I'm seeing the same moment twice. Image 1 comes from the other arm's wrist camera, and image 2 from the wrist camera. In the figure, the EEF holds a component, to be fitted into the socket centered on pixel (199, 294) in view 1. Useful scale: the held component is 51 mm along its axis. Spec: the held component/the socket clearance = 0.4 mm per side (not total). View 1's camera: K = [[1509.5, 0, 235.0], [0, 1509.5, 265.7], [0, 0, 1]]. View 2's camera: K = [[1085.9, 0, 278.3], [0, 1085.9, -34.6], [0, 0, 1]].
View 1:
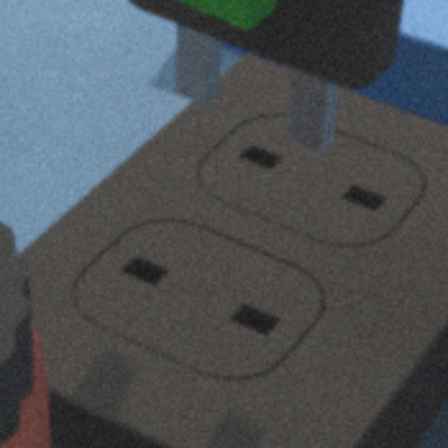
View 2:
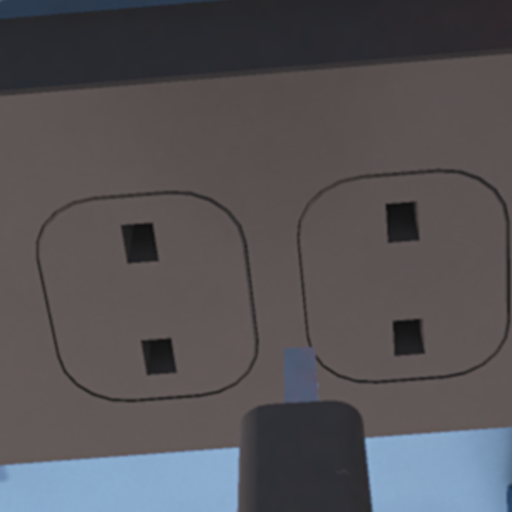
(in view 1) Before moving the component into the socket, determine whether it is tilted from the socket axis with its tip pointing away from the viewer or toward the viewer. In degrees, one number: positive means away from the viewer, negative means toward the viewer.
0
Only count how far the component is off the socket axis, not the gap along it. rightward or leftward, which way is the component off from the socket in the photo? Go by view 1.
rightward
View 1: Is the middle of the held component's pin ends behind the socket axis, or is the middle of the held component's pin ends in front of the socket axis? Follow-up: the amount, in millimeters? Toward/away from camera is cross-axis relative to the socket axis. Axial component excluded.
14.8 mm behind
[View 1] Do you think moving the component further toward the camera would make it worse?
No
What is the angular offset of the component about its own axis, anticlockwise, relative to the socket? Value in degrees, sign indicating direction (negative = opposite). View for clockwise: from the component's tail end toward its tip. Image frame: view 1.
-1
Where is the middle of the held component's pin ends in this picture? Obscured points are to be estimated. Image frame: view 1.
(252, 118)
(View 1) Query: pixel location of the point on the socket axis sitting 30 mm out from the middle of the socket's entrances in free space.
(205, 151)
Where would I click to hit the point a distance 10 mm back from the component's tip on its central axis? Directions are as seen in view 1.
(256, 67)
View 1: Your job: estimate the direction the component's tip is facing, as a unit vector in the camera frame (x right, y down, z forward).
[-0.05, 0.76, 0.65]
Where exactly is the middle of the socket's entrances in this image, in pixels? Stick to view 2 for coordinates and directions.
(405, 281)
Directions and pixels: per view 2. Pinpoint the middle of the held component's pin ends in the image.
(305, 428)
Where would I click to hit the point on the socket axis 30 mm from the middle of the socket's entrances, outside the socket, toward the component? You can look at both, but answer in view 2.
(433, 435)
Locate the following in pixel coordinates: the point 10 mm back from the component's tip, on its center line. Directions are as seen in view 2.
(308, 492)
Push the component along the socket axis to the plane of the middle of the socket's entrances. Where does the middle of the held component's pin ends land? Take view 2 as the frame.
(299, 294)
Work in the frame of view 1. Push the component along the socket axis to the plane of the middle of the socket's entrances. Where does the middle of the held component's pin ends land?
(244, 241)
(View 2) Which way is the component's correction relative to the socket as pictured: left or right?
Right
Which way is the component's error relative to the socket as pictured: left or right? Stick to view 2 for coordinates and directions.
Left
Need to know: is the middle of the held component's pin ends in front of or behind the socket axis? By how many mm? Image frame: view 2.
0.5 mm behind
